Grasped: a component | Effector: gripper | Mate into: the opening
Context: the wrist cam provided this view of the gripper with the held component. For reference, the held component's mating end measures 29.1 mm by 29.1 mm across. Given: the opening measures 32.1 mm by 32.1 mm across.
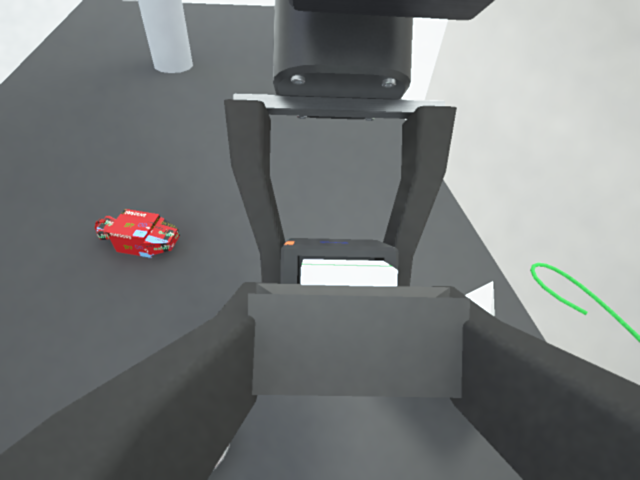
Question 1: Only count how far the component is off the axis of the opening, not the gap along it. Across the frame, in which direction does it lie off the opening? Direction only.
right
